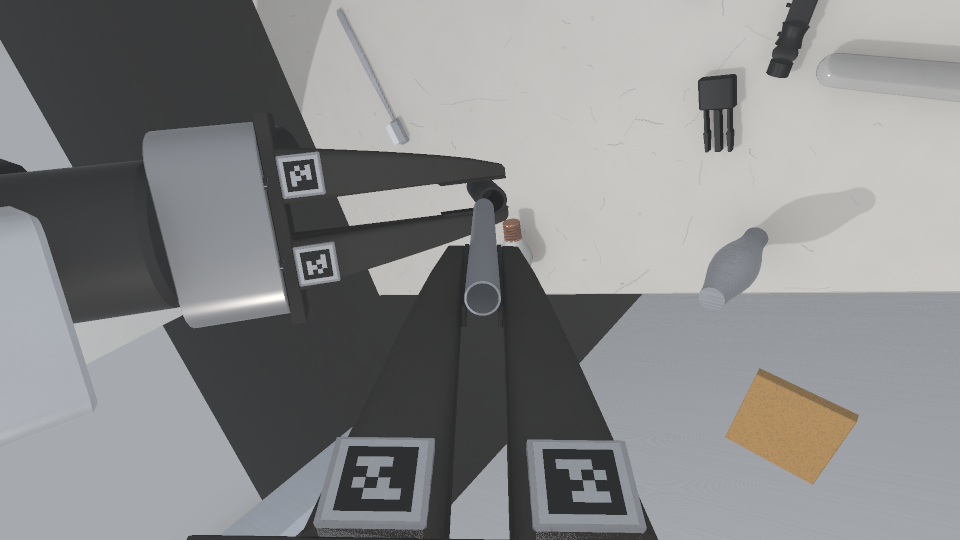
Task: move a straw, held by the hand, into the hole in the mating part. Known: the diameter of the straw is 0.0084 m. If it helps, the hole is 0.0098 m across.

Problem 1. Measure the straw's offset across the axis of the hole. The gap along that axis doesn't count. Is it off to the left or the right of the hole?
left

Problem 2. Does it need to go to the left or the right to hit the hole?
right

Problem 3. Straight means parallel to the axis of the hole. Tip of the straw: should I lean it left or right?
Left.

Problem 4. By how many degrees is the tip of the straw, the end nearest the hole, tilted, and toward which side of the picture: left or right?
9° to the right

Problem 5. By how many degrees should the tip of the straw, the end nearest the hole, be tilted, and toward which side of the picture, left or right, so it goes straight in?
9° to the left

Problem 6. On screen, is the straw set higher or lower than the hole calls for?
lower

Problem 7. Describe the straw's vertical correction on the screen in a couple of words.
Move it up
